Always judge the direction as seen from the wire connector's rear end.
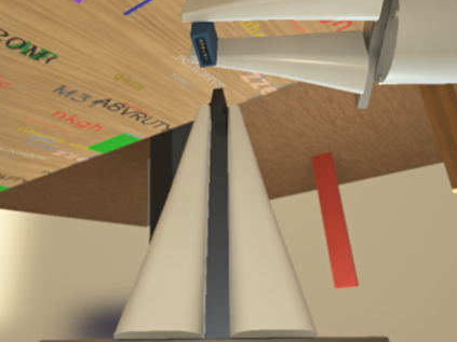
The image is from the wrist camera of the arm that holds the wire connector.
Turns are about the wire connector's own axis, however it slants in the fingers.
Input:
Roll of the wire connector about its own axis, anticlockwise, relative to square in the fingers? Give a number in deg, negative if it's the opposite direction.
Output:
+14
